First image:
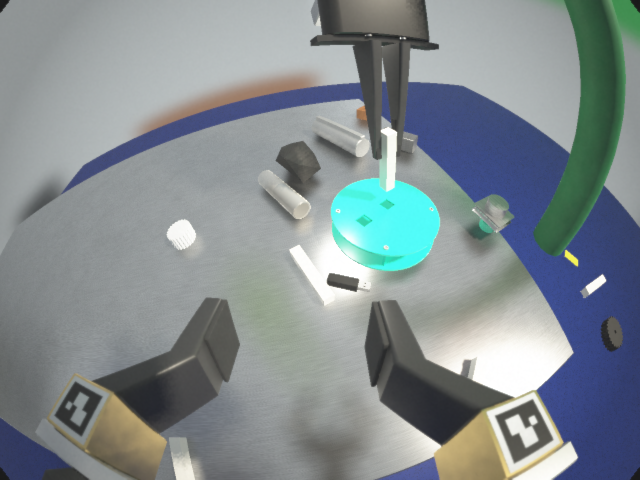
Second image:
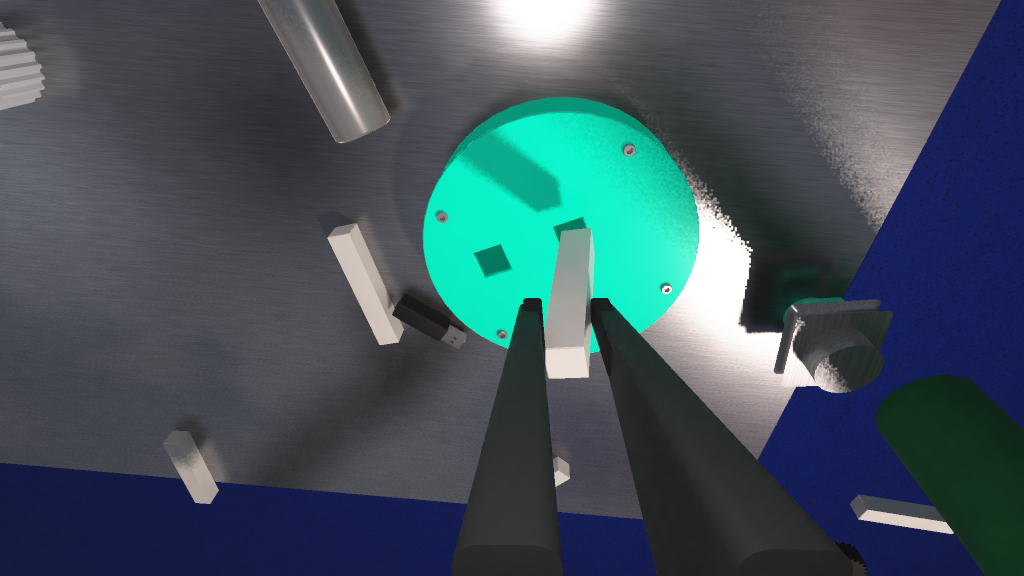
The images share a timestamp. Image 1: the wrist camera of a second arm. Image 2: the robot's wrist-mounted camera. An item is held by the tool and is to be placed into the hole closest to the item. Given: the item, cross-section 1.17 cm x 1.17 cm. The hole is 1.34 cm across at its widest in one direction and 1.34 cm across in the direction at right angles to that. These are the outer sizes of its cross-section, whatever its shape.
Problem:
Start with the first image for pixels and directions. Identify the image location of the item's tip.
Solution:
(386, 187)

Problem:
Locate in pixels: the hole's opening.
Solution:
(387, 204)

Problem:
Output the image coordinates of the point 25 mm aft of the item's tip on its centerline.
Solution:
(387, 169)

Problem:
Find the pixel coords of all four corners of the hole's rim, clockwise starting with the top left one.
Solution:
(378, 203), (386, 198), (395, 204), (387, 209)

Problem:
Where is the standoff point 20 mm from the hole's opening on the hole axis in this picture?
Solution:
(389, 190)

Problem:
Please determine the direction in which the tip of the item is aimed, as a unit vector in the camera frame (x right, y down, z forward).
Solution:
[0.16, 0.59, 0.79]

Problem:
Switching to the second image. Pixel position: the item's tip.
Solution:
(578, 241)

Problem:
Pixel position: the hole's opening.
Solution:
(572, 235)

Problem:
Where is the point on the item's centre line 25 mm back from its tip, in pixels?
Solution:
(574, 276)

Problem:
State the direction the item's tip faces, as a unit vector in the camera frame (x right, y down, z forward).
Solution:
[0.16, -0.57, 0.81]

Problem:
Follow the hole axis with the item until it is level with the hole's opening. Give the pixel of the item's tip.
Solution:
(575, 221)

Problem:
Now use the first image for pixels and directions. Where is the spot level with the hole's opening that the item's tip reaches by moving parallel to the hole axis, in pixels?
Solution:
(385, 200)

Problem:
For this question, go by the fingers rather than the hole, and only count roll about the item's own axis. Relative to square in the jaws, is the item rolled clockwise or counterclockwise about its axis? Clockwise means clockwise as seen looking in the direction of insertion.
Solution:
Counterclockwise

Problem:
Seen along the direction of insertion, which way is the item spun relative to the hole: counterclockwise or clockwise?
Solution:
It's spun clockwise.

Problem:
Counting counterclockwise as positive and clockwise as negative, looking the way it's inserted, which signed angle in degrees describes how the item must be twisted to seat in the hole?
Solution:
10.0°

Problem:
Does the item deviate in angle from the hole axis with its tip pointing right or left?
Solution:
Right

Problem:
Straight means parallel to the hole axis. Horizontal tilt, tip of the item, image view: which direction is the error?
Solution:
Right

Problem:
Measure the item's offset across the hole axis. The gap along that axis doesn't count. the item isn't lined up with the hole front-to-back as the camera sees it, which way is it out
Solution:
back, away from the camera

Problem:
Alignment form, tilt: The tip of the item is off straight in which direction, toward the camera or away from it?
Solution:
The tip is off straight by 5.2° away from the camera.

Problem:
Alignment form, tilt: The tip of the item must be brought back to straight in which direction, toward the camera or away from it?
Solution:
The tip must be brought back 5.2° toward the camera.

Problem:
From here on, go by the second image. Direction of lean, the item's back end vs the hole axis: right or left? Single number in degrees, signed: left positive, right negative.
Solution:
6.5

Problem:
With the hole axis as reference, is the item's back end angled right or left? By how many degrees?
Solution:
6.5° left
